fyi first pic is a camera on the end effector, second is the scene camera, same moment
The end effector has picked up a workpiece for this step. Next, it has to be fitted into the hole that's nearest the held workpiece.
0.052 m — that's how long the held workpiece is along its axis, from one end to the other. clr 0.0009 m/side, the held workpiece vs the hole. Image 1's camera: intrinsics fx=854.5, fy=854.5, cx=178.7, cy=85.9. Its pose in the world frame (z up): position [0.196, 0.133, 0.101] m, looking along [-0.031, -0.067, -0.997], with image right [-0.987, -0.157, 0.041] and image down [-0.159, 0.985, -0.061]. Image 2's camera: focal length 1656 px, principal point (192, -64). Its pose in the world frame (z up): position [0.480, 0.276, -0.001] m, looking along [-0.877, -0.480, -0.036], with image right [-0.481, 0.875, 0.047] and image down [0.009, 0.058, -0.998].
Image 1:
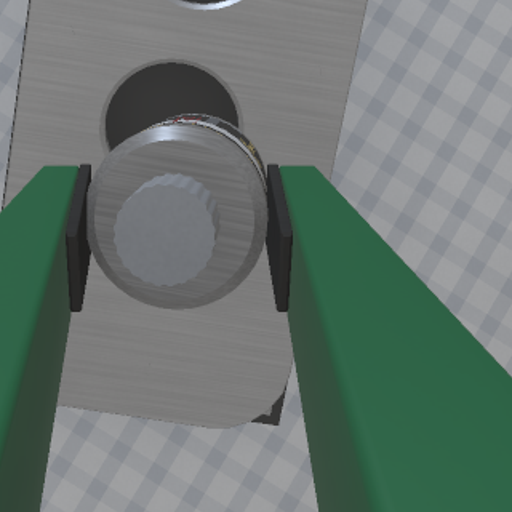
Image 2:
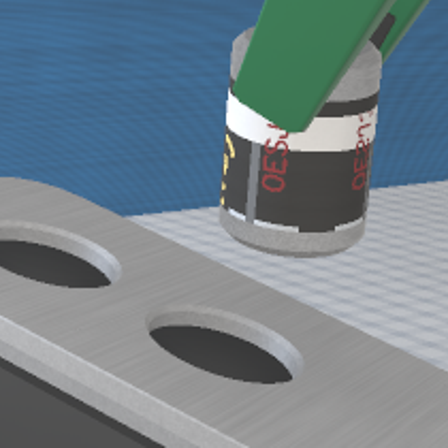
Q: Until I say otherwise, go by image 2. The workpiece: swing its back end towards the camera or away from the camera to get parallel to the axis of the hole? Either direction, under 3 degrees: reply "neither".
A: Away
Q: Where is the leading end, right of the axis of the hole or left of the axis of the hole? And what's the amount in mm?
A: Right, 6 mm
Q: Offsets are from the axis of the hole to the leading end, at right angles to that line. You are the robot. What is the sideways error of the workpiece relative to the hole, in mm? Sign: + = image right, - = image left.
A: +6 mm
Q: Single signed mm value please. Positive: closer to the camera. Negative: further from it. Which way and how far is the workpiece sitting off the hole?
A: -4
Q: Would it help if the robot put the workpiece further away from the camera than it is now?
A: No
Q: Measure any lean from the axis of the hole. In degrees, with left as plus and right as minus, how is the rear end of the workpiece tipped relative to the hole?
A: +11°
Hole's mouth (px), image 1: (171, 130)
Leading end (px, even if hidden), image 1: (195, 185)
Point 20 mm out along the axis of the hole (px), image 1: (170, 153)
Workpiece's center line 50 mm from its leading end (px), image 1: (165, 233)
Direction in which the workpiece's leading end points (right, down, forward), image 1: [0.10, -0.02, 0.99]
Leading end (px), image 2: (290, 233)
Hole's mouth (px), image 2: (224, 342)
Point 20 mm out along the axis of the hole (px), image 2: (252, 249)
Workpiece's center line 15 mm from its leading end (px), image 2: (297, 160)
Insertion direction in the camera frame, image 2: [-0.27, 0.95, 0.16]
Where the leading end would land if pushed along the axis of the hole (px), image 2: (256, 345)
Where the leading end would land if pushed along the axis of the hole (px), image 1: (193, 152)
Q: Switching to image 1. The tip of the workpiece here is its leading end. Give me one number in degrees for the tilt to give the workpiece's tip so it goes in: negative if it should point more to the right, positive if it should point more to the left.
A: +6°
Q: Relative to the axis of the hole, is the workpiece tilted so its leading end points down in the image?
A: Yes
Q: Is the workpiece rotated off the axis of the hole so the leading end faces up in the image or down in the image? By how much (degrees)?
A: Down, 10 degrees
